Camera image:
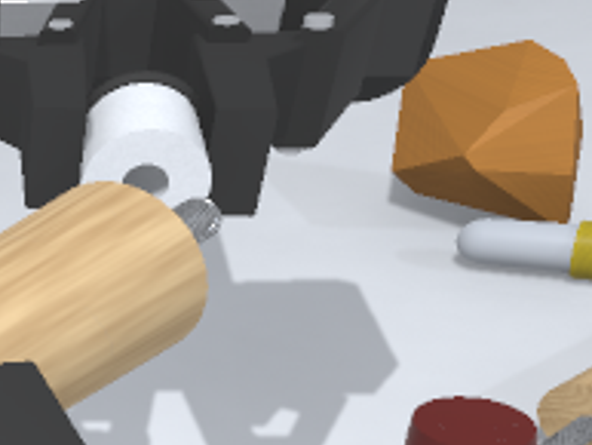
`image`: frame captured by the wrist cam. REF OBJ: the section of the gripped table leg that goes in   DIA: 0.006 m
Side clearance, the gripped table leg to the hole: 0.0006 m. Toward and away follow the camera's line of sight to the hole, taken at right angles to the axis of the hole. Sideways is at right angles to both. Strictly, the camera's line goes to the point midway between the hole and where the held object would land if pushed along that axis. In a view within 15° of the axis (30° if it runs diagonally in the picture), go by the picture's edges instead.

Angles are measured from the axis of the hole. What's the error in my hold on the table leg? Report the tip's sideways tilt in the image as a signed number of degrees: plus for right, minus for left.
33°
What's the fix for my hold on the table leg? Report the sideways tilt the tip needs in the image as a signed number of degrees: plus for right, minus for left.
-33°
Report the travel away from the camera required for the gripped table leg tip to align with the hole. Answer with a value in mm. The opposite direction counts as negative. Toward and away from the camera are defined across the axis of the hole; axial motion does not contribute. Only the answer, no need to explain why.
6.4
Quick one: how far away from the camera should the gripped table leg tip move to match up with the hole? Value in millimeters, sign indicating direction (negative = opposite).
6.4
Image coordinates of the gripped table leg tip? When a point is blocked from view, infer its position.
(201, 216)
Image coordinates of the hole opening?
(145, 183)
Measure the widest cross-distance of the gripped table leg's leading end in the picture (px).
44 px
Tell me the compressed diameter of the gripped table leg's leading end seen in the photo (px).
37 px
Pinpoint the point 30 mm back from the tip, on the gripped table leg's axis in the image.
(66, 299)
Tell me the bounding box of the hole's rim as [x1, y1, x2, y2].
[121, 164, 169, 203]
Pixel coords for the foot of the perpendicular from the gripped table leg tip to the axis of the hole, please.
(156, 264)
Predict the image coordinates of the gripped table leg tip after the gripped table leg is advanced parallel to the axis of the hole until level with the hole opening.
(183, 139)
